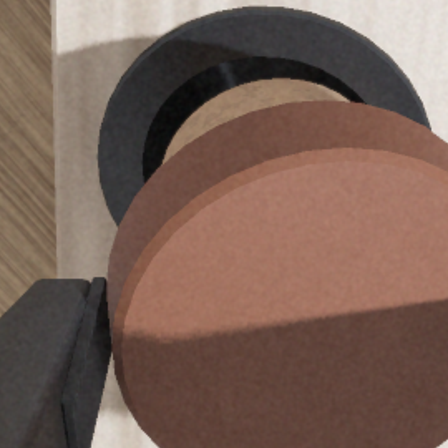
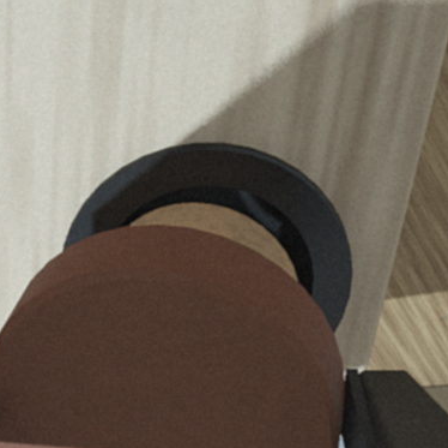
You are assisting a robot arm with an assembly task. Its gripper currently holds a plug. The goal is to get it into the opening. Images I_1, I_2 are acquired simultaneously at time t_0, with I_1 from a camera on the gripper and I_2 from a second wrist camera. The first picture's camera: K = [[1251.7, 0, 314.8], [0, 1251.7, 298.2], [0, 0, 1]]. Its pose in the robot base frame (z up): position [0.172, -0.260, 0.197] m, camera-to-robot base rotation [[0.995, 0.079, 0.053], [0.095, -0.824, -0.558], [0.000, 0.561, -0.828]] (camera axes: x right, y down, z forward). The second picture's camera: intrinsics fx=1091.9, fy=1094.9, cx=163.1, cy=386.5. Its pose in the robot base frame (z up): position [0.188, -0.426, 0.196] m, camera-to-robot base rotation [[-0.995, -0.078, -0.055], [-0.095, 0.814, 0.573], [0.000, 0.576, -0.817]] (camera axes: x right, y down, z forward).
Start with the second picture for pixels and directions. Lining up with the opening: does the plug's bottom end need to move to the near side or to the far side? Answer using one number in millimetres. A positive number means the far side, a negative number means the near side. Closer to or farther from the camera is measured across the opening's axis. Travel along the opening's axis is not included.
+0.2

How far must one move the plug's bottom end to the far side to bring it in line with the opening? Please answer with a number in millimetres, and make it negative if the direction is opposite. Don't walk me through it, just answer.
+0.2

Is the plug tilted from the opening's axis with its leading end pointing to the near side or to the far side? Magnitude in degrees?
Far side, 1°

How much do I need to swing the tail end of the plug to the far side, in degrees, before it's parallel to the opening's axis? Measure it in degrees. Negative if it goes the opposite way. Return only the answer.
+1
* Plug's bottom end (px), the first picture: (273, 184)
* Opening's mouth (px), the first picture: (266, 172)
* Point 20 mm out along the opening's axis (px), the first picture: (261, 250)
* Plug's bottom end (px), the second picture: (199, 294)
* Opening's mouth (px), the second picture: (205, 285)
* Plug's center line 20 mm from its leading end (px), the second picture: (176, 364)
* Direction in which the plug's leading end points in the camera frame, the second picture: [0.19, -0.56, 0.81]
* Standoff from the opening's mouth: 3.0 mm
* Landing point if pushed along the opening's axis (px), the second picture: (199, 284)
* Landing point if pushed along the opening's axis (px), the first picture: (273, 173)

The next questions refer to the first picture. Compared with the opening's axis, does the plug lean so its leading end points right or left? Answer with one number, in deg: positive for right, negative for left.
-11

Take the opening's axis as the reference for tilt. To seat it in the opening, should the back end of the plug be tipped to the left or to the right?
left
